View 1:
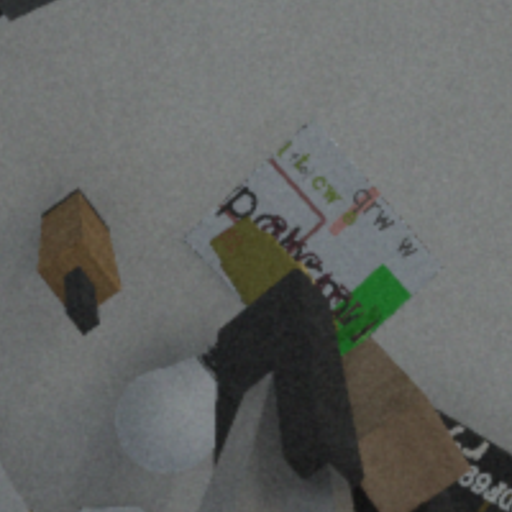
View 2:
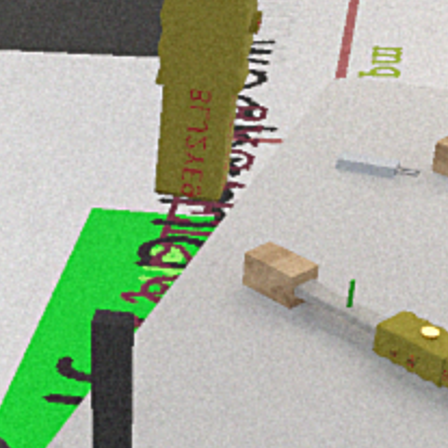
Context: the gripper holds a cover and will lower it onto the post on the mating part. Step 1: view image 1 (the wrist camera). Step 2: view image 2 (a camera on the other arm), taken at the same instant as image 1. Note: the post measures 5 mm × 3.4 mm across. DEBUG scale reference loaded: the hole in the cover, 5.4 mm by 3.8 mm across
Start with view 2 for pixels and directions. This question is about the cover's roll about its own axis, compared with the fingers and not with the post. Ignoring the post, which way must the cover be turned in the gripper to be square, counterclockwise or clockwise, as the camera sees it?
It must be turned counterclockwise in the gripper.

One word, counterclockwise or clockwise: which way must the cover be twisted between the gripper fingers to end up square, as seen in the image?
counterclockwise

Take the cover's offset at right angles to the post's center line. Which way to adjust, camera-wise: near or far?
Near.

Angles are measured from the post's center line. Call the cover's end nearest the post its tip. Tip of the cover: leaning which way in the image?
Left

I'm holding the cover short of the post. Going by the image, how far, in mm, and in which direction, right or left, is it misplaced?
10.1 mm, right

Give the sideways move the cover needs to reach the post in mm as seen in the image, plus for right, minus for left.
-10.1 mm
